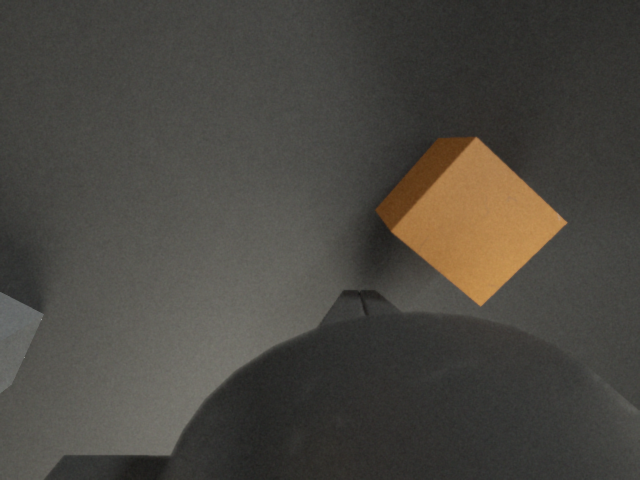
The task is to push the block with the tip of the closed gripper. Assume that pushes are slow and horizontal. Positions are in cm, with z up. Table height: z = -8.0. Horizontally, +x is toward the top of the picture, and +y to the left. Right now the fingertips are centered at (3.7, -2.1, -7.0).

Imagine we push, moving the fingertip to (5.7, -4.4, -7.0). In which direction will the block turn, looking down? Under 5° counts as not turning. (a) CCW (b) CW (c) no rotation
a

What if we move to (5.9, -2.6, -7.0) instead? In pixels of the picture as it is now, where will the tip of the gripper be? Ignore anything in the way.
(377, 244)

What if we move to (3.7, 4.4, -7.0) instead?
(137, 314)

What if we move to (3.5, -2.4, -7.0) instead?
(368, 323)

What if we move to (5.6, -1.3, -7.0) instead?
(334, 254)
